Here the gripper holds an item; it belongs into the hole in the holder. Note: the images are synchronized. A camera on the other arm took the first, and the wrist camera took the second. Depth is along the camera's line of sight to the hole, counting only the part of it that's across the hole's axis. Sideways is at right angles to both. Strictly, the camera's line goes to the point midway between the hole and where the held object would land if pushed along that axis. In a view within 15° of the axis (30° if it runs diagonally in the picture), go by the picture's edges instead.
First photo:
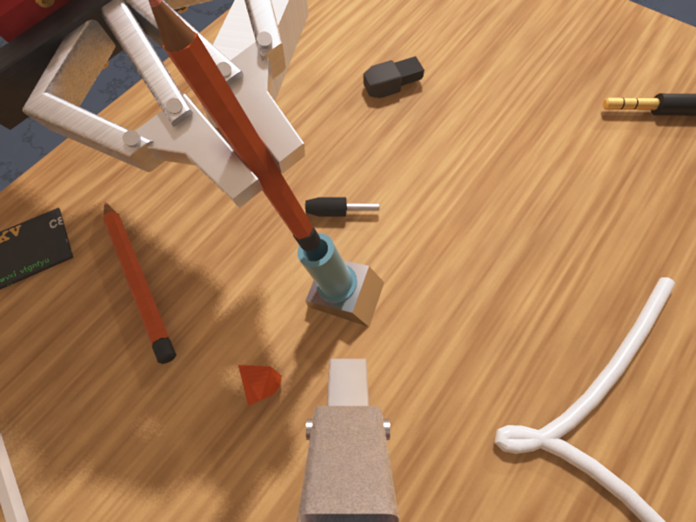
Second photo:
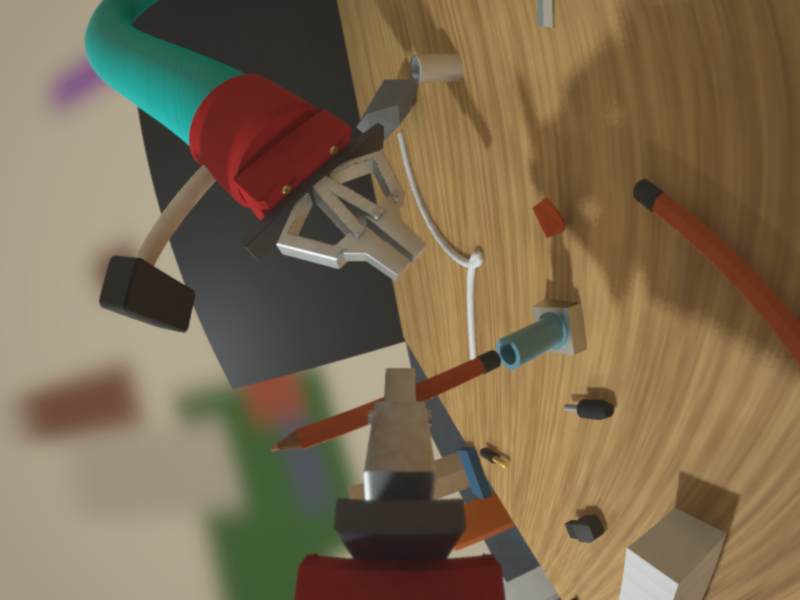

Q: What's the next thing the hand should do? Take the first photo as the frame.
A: It's lined up and straight, so push it straight in.
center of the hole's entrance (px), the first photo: [315, 249]
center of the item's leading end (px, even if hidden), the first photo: [311, 243]
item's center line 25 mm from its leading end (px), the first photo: [288, 207]
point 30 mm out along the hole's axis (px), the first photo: [289, 208]
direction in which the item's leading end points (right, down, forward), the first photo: [0.25, 0.45, 0.86]
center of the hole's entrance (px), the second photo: [507, 353]
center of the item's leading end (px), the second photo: [496, 358]
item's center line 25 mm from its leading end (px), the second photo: [451, 379]
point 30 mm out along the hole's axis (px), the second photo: [455, 379]
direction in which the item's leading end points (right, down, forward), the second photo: [0.88, -0.27, 0.39]
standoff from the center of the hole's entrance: 6.6 mm
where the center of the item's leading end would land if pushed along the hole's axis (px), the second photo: [506, 352]
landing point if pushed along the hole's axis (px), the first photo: [316, 251]
